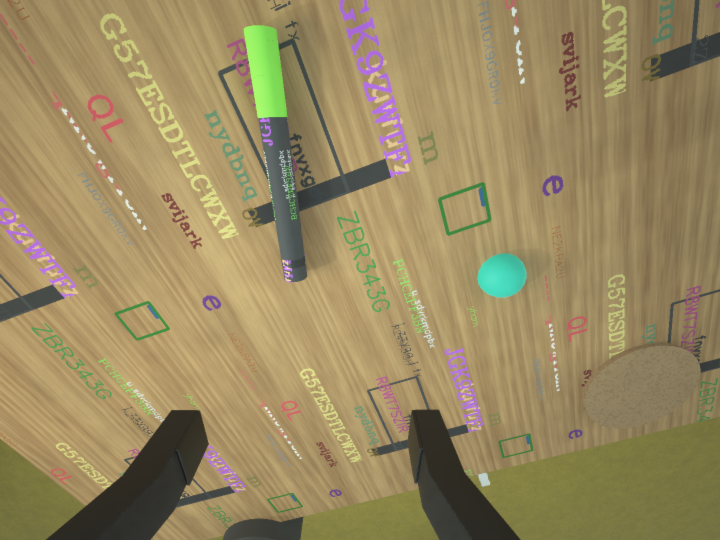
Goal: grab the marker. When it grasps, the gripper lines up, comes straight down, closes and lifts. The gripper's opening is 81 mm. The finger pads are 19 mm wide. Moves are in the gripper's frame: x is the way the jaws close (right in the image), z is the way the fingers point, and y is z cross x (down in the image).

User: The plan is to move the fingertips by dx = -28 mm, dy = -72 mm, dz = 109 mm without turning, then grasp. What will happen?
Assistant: It's held firmly, and lifts cleanly.
